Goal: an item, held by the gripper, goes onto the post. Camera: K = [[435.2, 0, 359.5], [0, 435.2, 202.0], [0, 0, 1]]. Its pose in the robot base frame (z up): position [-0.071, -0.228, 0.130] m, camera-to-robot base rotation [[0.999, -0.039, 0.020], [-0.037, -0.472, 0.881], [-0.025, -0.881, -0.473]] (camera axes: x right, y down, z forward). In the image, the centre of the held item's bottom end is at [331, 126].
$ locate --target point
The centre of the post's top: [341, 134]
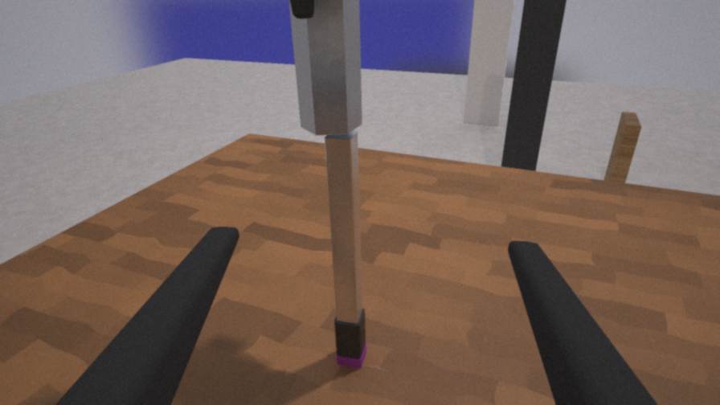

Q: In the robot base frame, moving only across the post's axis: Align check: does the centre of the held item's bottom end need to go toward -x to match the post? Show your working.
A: Move to the right ≈ 3.2 mm, along [1.00, 0.03, 0.00]
Move away from the viewer ≈ -1.8 mm, along [-0.03, 1.00, 0.00]
x: 3.2 × 1.0 + -1.8 × -0.03 = 3.3 mm
=> No

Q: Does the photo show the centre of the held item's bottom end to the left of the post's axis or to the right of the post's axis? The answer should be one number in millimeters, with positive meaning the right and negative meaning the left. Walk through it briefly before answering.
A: Lower end at [331, 126], post at [341, 134]
Gap along the axis ≈ 2.5 mm
Pushed straight on, it lands at [331, 133]
Its miss has a component of 9.1 px to the left
Scale that way ≈ 2.89 px/mm
Offset = 9.1 / 2.89 = 3.1 mm
=> -3.1

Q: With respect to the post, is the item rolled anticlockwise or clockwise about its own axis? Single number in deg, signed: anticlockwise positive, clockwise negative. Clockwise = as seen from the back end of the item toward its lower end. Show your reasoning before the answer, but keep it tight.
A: Across its lower end, its midline runs from [308, 123] to [355, 129]
Matched to the post, that would run from [306, 124] to [357, 127]
So it's rolled about 12° clockwise
=> -12

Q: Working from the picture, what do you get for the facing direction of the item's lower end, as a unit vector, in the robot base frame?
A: [0.00, 0.00, -1.00]

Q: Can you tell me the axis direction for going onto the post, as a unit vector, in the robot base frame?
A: [0.00, 0.00, -1.00]

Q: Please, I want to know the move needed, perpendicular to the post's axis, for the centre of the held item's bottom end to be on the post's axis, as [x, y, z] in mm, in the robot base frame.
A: [3.2, -1.8, 0.0]

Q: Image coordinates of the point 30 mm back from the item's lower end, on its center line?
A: [326, 33]

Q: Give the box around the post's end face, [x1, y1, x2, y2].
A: [323, 129, 357, 139]

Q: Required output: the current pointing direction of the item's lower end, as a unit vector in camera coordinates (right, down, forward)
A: [0.02, 0.88, 0.47]

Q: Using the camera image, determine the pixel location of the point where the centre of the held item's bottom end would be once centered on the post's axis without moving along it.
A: [340, 127]

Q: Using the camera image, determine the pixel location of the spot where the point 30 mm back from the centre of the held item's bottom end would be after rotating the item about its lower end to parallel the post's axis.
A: [326, 33]

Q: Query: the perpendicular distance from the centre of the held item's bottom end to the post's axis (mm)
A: 3.7 mm
